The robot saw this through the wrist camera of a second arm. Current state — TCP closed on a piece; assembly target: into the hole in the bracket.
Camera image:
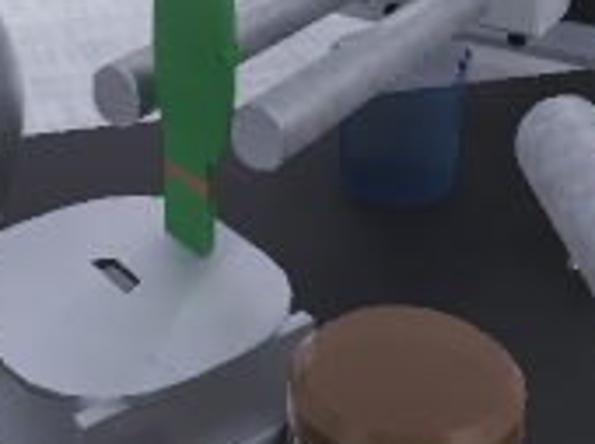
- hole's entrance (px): (117, 273)
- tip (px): (192, 242)
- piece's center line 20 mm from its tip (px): (192, 136)
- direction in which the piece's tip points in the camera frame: [-0.02, 0.95, 0.31]
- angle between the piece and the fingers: 90 degrees
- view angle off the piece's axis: 59 degrees
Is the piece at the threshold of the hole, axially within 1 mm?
yes
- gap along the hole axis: 0.3 mm
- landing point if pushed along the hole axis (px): (192, 243)
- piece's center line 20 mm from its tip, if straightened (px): (188, 136)
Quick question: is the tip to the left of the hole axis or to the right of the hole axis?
right
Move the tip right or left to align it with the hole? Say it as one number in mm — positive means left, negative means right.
12.7
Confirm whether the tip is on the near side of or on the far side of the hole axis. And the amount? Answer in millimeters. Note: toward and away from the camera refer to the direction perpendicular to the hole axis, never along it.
7.5 mm to the far side
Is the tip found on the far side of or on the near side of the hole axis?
far side
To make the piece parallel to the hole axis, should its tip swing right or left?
right
